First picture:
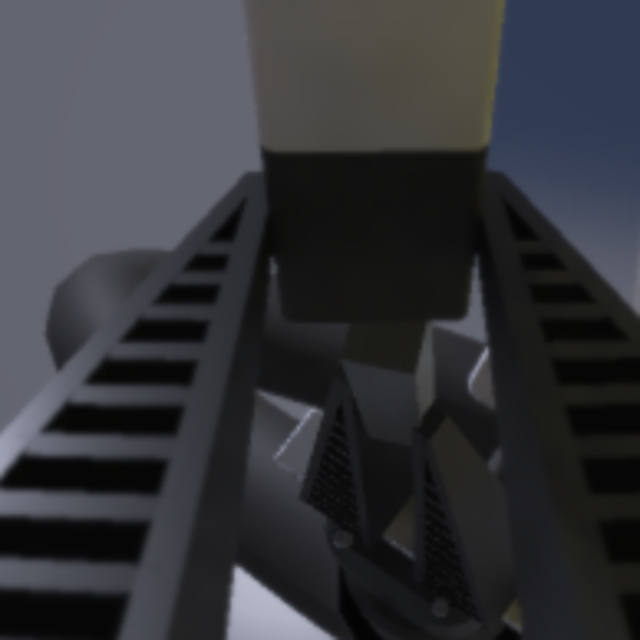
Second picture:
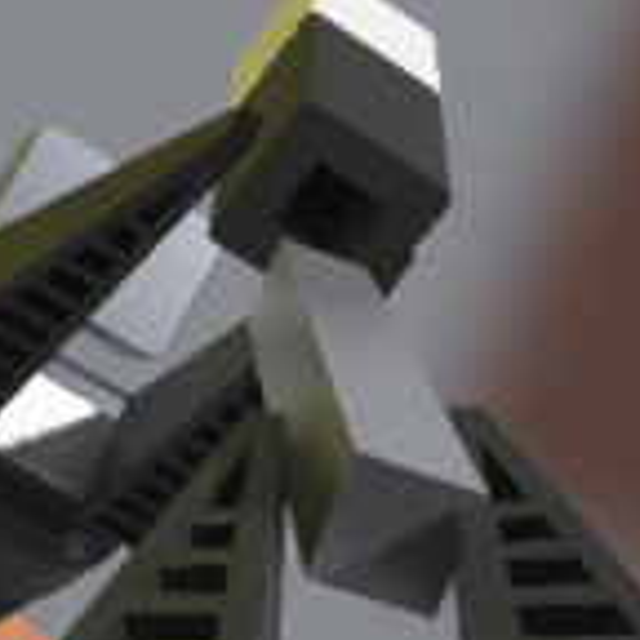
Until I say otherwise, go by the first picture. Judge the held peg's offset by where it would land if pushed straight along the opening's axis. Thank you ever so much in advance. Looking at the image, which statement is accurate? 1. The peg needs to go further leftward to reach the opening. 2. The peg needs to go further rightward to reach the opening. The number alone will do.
1
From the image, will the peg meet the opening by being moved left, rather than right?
Yes
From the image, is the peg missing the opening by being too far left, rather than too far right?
No
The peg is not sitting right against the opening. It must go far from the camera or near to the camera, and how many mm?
Far from the camera, by 1.7 mm.
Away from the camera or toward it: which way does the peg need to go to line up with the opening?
away
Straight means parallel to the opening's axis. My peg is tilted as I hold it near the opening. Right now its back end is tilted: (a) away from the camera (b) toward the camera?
a
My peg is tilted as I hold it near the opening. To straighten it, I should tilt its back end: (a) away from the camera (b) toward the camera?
b
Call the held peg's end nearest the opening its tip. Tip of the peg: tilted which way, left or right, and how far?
2.6° to the left
